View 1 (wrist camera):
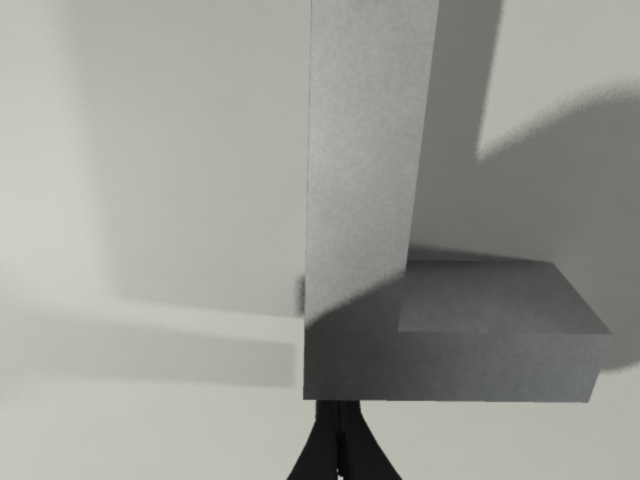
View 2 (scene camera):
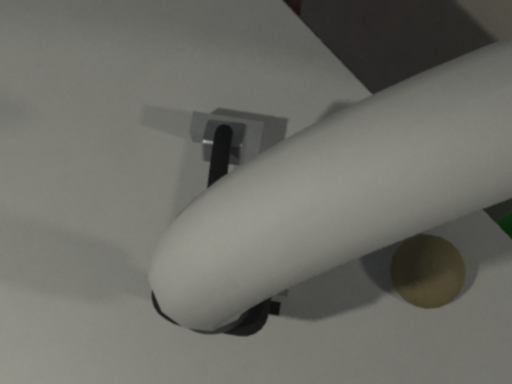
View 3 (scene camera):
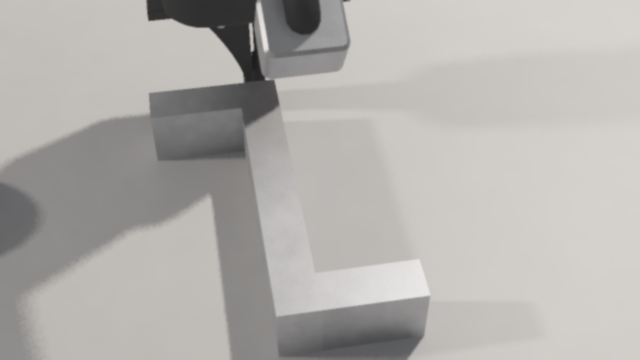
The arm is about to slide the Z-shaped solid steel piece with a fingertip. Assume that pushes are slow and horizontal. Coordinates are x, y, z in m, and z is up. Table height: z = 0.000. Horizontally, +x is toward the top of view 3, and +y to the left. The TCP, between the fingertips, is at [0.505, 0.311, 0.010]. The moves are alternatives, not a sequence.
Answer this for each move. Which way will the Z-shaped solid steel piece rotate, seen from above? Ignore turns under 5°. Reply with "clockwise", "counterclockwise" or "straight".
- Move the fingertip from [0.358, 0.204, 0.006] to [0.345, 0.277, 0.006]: clockwise
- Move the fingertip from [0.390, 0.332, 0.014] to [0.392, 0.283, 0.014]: counterclockwise
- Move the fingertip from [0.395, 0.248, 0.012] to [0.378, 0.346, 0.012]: clockwise
